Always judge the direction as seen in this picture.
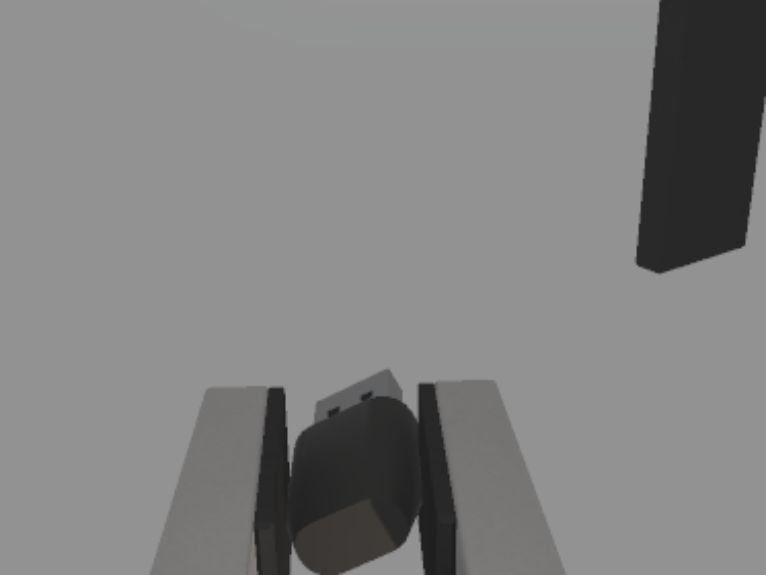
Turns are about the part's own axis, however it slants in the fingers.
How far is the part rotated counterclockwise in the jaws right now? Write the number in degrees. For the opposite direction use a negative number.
28
